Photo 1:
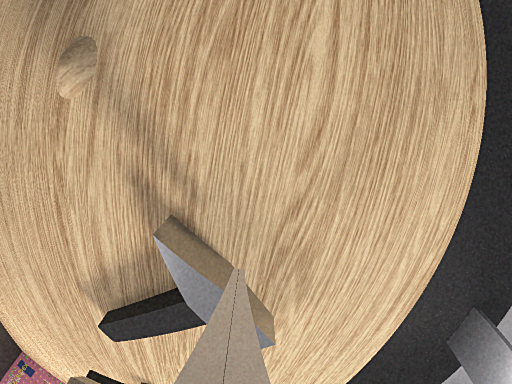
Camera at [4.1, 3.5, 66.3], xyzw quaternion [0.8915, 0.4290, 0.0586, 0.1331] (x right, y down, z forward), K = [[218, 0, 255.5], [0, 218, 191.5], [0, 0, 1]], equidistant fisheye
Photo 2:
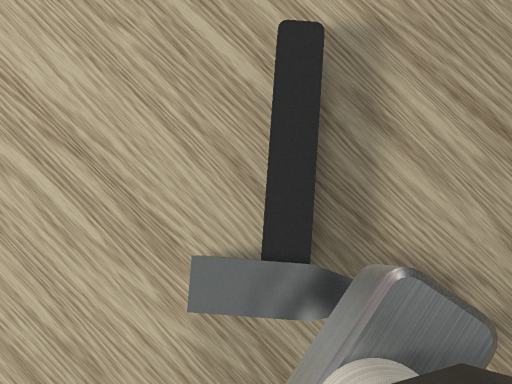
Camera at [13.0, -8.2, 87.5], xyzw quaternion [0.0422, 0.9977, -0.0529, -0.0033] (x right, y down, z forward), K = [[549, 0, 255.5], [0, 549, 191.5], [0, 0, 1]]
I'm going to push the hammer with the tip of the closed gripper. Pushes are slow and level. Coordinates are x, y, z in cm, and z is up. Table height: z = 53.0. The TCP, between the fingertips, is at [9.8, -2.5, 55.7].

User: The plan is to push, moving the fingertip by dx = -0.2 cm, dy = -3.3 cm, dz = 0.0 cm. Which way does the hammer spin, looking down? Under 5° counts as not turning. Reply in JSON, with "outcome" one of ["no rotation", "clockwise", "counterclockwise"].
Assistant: {"outcome": "counterclockwise"}

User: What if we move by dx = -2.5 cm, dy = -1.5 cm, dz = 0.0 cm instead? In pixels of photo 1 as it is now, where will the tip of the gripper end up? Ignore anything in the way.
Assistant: [193, 255]

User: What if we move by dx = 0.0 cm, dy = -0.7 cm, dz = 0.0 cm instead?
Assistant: [231, 276]

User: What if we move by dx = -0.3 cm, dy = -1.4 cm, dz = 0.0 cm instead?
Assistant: [218, 278]
